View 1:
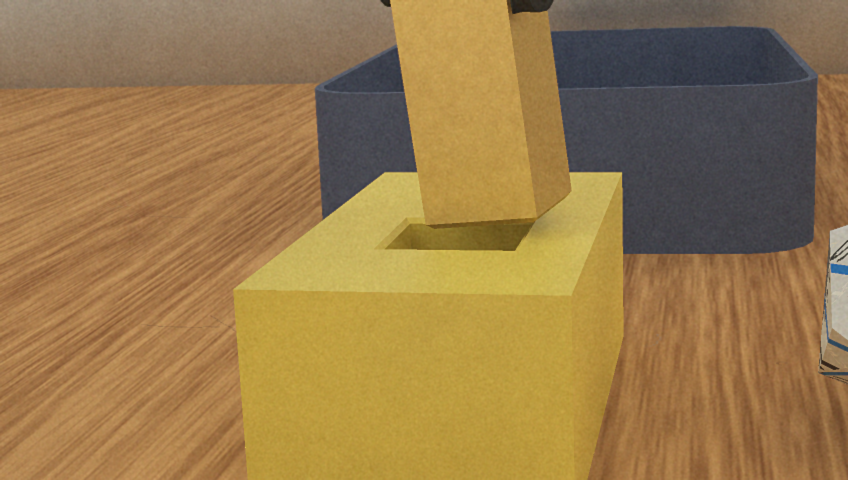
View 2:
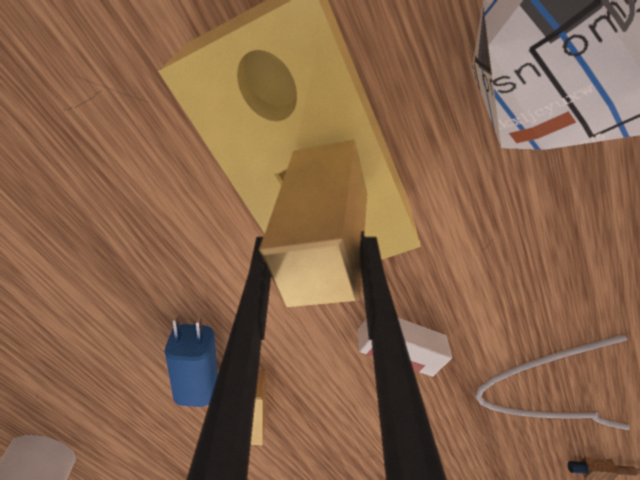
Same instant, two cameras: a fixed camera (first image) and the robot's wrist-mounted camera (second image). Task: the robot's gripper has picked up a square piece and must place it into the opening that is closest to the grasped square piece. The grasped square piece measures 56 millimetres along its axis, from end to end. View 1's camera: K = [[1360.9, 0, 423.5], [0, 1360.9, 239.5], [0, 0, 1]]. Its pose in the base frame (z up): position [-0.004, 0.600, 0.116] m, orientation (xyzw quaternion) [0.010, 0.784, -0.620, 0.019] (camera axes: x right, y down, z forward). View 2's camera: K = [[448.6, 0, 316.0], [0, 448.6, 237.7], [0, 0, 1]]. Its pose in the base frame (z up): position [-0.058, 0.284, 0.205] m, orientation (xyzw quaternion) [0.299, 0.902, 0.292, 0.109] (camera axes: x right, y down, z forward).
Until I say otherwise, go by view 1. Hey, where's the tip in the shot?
[501, 213]
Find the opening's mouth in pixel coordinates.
[458, 233]
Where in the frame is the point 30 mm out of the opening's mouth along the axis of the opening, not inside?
[452, 73]
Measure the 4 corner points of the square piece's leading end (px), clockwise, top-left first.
[434, 228], [471, 204], [565, 197], [534, 222]
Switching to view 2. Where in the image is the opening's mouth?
[321, 189]
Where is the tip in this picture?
[331, 170]
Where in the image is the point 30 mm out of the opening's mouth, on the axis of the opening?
[320, 236]
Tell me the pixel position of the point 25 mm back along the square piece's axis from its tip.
[323, 211]
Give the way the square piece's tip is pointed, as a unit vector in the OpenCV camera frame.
[0.12, -0.63, 0.77]
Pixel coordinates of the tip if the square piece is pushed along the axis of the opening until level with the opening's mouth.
[331, 167]
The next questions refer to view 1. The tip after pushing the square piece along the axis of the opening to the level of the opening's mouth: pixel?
[501, 225]
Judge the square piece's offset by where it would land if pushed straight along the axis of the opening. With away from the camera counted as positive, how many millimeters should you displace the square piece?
-5.2 mm
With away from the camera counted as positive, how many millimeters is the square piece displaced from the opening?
5.2 mm
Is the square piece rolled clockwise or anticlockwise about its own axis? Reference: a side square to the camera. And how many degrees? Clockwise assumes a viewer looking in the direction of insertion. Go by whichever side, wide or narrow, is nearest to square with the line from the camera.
21° clockwise
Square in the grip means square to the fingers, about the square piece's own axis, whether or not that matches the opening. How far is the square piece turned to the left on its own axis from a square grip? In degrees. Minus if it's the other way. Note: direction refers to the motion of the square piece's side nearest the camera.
-15
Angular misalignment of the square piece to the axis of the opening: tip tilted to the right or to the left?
right
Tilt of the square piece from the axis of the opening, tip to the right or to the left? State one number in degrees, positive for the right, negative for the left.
6
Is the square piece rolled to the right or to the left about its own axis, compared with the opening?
left
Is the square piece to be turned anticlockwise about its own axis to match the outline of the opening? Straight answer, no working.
yes
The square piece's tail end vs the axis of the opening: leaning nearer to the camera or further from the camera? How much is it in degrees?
1° further
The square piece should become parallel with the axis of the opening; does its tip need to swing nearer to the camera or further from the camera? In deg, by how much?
1° further
